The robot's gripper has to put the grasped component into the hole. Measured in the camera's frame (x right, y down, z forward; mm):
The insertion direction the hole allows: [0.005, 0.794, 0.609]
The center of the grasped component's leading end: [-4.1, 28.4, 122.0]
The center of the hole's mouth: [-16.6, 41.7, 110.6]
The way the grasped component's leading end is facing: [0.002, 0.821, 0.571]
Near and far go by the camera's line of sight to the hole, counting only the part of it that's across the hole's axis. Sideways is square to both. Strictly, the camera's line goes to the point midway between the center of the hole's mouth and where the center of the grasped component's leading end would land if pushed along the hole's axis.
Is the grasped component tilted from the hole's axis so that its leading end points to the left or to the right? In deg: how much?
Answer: left, 1°
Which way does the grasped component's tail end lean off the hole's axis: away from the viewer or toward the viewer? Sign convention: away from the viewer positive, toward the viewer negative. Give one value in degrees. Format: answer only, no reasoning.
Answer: 3
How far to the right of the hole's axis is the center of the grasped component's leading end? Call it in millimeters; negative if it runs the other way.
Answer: 14.9
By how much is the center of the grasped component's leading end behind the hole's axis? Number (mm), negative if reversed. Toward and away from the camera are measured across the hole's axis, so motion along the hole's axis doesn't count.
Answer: 15.0
